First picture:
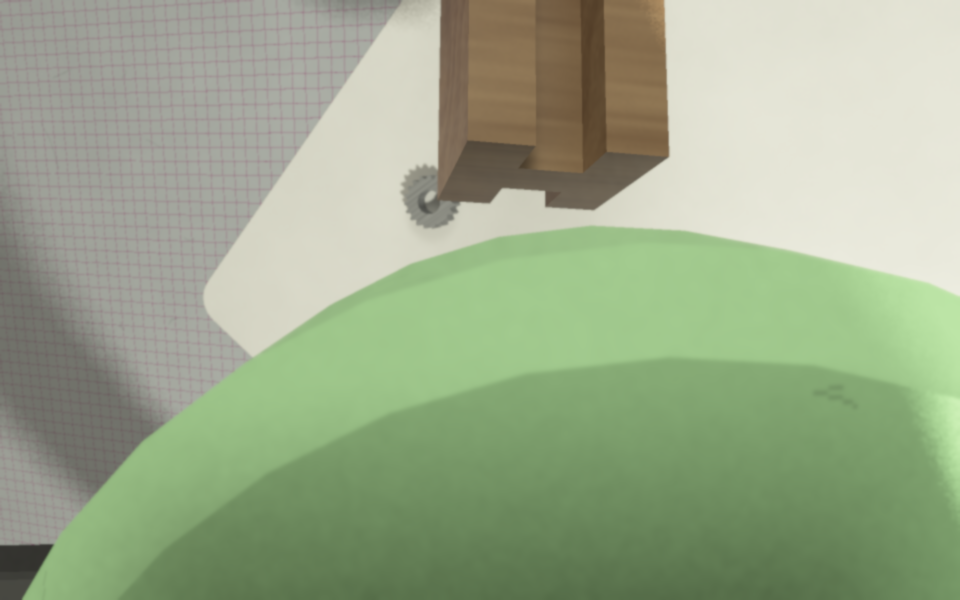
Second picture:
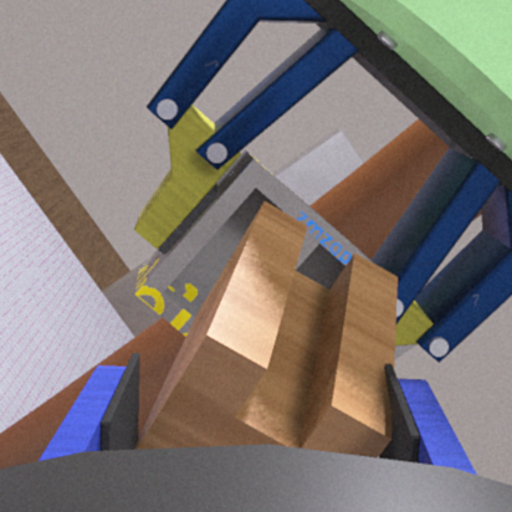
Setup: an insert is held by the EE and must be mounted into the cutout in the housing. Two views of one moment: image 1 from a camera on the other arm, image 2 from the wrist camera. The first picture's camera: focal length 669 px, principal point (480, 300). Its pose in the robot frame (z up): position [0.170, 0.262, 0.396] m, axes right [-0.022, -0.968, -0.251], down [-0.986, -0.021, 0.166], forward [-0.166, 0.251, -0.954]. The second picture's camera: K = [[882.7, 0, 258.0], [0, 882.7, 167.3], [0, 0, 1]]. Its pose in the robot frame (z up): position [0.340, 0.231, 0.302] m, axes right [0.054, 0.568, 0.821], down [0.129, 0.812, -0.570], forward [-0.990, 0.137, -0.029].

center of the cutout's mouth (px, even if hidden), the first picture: (539, 352)
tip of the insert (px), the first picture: (541, 180)
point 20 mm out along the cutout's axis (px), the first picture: (537, 240)
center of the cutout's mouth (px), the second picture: (261, 284)
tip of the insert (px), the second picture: (294, 296)
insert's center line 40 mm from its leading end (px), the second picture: (261, 416)
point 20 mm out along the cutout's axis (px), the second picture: (270, 306)
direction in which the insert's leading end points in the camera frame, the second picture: [0.16, -0.33, 0.93]
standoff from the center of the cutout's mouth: 30.4 mm
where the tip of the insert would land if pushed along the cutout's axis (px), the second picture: (276, 264)
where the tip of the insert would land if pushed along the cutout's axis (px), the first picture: (544, 361)

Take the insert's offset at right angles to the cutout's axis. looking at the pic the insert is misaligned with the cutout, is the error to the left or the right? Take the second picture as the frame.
to the right

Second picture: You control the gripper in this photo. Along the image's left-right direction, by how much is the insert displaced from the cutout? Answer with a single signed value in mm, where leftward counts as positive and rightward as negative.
-3.5 mm

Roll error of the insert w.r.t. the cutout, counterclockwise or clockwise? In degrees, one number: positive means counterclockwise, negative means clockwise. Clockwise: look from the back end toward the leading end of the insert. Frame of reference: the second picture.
13

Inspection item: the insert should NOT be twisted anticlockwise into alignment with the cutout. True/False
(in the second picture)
True

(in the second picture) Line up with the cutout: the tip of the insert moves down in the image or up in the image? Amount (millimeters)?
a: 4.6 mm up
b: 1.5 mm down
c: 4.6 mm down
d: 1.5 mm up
c

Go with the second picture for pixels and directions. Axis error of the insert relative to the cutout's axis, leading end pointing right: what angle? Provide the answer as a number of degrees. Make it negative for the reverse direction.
15

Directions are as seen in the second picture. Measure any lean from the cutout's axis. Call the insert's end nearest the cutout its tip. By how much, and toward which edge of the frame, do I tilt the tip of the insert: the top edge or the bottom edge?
13° toward the bottom edge

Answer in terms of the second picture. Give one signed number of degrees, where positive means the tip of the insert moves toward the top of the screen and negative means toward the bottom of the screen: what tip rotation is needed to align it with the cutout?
-13

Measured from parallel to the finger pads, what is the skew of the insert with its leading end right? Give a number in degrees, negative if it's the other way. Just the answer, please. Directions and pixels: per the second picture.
8

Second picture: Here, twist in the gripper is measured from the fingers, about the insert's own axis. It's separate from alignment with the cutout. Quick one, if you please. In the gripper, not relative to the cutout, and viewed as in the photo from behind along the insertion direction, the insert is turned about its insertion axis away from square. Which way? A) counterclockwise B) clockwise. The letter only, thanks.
B

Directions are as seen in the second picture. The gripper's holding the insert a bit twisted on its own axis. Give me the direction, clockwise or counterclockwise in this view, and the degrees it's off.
Clockwise, 26°
